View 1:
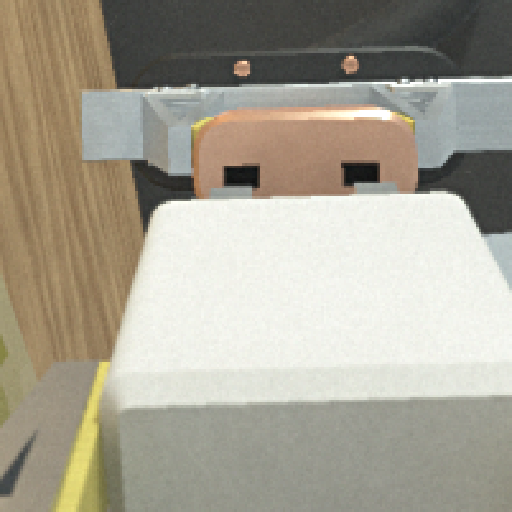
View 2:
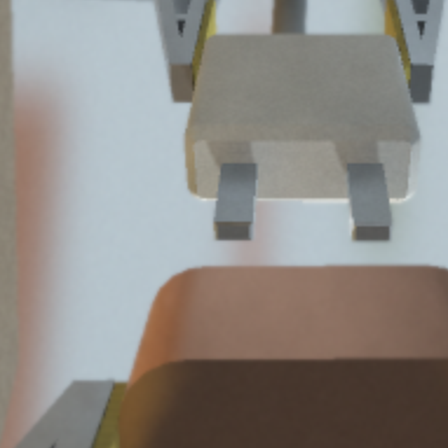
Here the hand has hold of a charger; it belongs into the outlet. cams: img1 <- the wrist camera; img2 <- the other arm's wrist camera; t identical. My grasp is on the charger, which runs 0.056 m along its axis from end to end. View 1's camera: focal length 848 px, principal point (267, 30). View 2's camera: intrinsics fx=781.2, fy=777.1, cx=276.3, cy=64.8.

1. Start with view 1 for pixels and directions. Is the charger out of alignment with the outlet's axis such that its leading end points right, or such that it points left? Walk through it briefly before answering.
Leading end at (303, 195)
50 mm back along its center line: (327, 414)
If it were straight, that would be at (312, 273)
The difference has a component of 15.3 px right
At about 10.38 px/mm, that's 15.3 / 10.38 = 1.5 mm
Its tail end leans asin(1.5 / 50) = 2° that way, so its leading end points left
So: Left
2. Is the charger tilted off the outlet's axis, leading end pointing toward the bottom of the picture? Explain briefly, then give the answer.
Leading end at (303, 195)
50 mm back along its center line: (327, 414)
If it were straight, that would be at (312, 273)
The difference has a component of 146.8 px toward the bottom of the picture
At about 10.53 px/mm, that's 146.8 / 10.53 = 13.9 mm
Its tail end leans asin(13.9 / 50) = 16° that way, so its leading end points toward the top of the picture
So: No
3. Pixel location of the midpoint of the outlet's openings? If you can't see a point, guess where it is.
(300, 175)
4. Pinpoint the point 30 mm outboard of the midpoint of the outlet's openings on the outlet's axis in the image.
(303, 200)
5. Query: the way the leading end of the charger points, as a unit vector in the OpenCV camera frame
[-0.01, -0.23, 0.97]
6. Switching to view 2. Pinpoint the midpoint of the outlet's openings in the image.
(309, 317)
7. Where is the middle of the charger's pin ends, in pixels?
(302, 233)
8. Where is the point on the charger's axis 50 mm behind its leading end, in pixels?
(300, 78)
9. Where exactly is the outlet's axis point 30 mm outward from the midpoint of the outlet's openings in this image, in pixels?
(301, 220)
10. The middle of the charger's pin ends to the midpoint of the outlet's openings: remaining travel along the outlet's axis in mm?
25.0 mm
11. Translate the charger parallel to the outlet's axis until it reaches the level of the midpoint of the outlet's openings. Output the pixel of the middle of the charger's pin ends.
(309, 317)
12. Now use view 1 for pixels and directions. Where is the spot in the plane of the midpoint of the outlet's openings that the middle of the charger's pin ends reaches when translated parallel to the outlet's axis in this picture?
(300, 175)
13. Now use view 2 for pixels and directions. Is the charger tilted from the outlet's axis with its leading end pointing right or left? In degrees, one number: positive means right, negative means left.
-2
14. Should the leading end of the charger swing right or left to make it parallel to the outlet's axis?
Right
